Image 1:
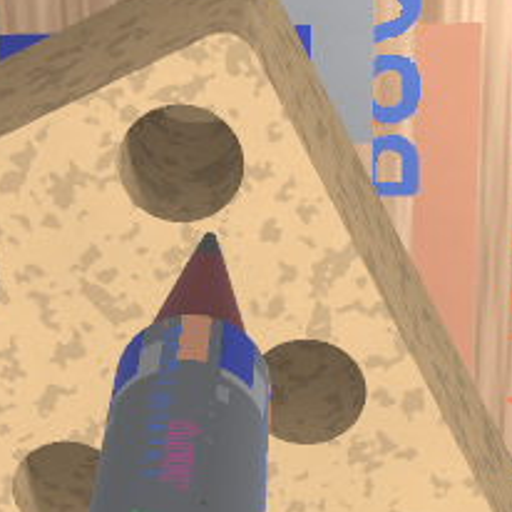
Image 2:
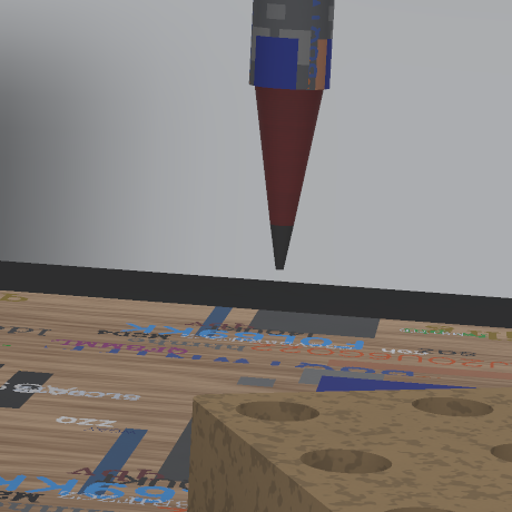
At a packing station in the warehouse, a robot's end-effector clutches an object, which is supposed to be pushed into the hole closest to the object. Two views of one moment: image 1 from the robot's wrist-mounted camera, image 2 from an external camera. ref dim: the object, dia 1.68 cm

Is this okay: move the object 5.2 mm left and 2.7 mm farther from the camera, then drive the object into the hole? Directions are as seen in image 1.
Yes. It's already straight, so go ahead.
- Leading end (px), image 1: (209, 238)
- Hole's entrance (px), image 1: (180, 164)
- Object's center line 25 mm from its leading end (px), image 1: (199, 327)
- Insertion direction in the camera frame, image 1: [0.10, -0.47, 0.88]
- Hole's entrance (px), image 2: (277, 411)
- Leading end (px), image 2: (279, 269)
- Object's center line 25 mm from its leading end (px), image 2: (285, 151)
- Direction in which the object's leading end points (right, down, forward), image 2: [-0.05, 0.99, 0.16]
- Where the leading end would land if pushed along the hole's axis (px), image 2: (271, 404)
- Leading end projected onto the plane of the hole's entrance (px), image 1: (219, 151)
